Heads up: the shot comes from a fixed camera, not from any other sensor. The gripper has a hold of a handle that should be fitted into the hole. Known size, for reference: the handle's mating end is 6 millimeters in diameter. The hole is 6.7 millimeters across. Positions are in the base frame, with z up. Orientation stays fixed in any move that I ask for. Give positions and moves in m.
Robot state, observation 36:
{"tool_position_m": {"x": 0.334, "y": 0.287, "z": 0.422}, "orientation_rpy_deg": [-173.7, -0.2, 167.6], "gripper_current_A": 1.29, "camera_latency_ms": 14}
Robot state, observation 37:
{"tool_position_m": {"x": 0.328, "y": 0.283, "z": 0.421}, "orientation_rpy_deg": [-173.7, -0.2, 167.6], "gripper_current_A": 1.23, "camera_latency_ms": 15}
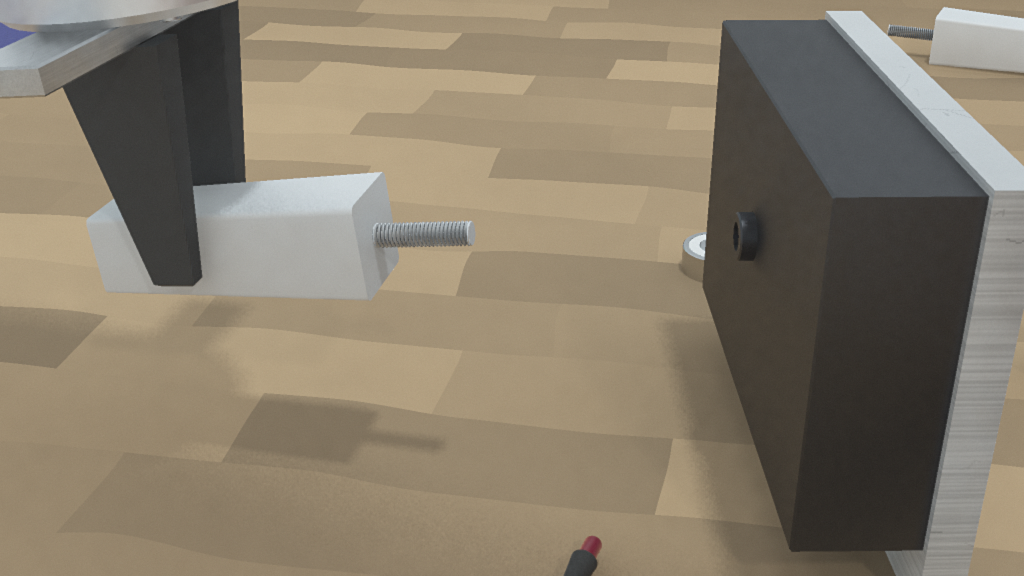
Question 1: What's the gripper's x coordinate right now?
0.328

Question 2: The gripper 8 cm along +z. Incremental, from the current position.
{"x": 0.000, "y": 0.000, "z": 0.080}

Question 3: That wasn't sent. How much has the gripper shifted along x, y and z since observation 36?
{"x": -0.006, "y": -0.004, "z": -0.001}
